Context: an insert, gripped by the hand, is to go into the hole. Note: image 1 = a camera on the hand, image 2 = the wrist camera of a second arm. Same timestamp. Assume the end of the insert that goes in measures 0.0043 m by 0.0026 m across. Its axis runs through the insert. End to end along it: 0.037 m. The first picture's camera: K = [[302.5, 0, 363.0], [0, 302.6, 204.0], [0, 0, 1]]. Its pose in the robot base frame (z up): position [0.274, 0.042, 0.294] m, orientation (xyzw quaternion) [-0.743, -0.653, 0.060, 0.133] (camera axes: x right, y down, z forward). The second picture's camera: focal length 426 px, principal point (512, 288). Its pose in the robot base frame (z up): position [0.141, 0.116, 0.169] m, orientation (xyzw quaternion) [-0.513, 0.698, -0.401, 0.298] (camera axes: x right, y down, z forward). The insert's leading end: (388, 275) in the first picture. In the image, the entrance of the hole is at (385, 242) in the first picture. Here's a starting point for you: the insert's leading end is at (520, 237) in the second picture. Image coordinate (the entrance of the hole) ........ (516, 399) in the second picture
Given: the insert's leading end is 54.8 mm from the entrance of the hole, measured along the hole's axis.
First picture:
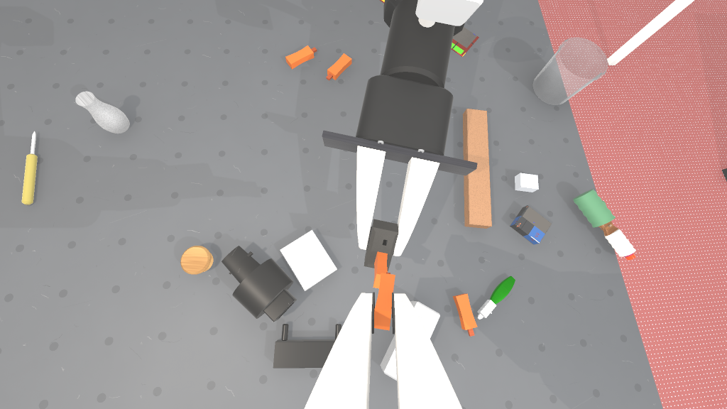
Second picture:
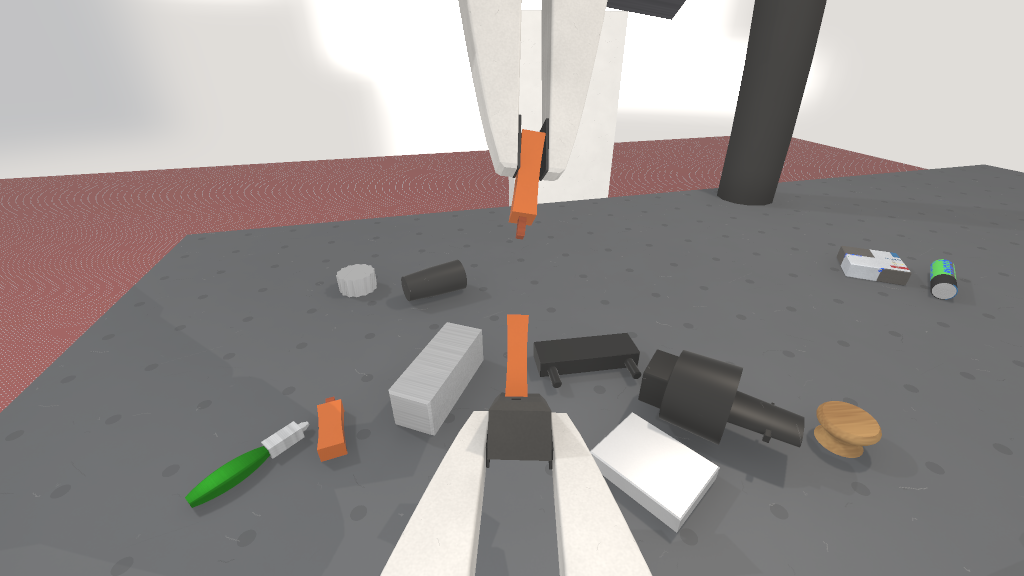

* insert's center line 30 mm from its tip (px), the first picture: (383, 310)
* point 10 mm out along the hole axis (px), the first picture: (385, 249)
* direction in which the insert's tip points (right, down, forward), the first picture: [0.16, -0.38, 0.91]
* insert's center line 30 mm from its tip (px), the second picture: (529, 156)
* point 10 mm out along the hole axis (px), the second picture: (516, 369)
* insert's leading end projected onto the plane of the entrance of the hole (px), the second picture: (517, 402)
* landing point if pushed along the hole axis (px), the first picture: (386, 233)
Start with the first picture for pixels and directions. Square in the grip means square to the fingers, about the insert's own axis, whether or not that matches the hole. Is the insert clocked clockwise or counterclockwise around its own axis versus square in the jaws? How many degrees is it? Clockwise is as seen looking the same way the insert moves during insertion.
Can't tell exactly from this view: somewhere between 19 degrees clockwise and 29 degrees counterclockwise. I'd look again from closer, or from another side.
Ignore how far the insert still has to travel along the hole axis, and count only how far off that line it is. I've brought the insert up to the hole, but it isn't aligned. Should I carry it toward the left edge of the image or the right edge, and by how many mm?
The left edge, 2 mm
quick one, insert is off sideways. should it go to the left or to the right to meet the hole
to the left
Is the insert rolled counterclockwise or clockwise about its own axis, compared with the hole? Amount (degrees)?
Can't tell exactly from this view: probably between 25 degrees clockwise and 23 degrees counterclockwise. I'd look again from closer, or from another side.
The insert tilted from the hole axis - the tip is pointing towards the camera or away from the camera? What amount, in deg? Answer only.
0 degrees
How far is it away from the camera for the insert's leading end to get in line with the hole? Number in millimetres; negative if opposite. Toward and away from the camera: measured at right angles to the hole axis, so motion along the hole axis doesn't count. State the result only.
8
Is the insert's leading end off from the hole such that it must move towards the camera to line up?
no
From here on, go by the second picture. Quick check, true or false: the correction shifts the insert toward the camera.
False
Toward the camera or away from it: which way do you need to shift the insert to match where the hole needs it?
Away
